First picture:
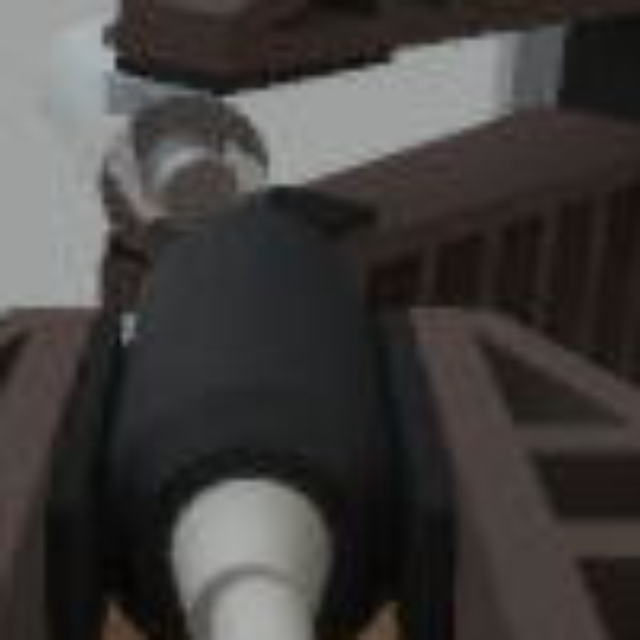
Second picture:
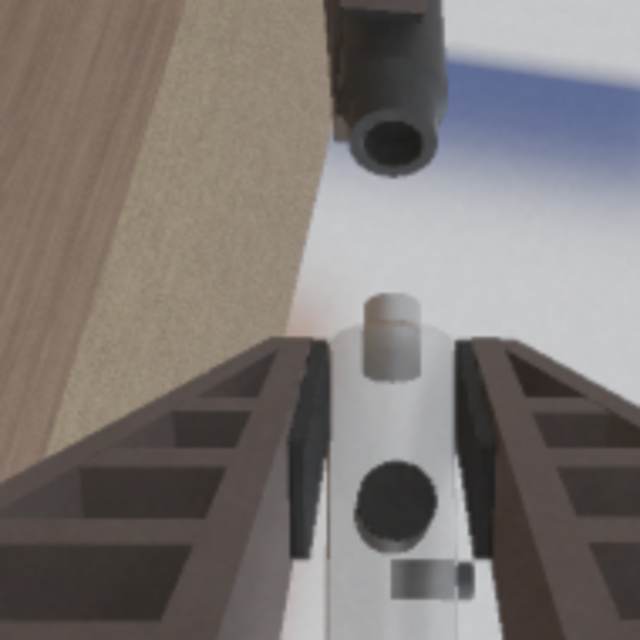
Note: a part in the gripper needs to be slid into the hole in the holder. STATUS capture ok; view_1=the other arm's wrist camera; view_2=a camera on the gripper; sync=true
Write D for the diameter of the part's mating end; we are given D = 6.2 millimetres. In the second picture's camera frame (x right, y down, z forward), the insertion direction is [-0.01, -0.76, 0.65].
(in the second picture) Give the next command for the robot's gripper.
Swing the part's rear end 15 degrees closer to the camera, pivoting on its tip. Move the part 3.8 mm closer to the camera. Then slide it straight in.
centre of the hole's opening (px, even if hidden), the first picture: [252, 286]
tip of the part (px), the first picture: [200, 197]
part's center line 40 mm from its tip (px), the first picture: [102, 85]
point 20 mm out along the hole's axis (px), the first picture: [252, 205]
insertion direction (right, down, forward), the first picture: [0.00, 0.24, -0.97]
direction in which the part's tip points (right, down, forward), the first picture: [0.26, 0.25, -0.93]
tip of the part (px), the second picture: [392, 304]
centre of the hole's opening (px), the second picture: [393, 144]
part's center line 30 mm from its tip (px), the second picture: [391, 593]
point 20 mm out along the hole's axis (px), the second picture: [393, 270]
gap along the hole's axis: 21.4 mm
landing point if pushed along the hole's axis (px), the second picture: [392, 168]
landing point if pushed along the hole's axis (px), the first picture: [191, 283]

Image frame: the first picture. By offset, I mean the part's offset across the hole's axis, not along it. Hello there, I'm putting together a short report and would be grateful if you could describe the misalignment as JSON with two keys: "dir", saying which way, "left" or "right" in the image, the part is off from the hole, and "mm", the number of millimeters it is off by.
{"dir": "left", "mm": 3.8}
